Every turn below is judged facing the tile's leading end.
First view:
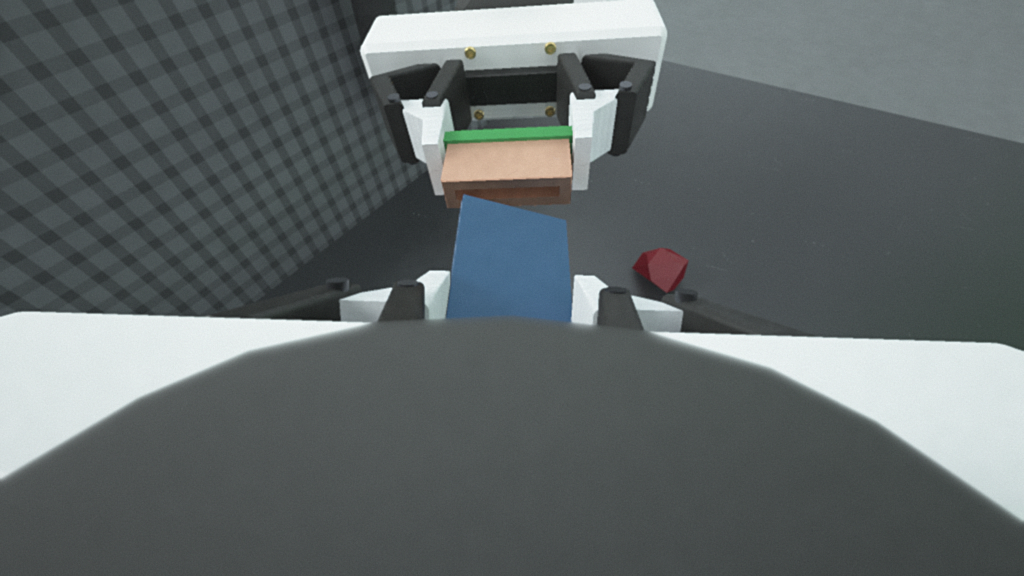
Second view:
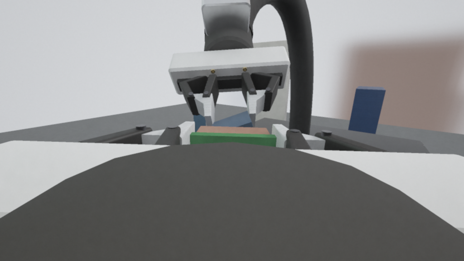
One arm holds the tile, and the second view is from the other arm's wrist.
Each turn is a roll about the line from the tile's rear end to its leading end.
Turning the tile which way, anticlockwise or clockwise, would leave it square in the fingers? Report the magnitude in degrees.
Clockwise, 16°
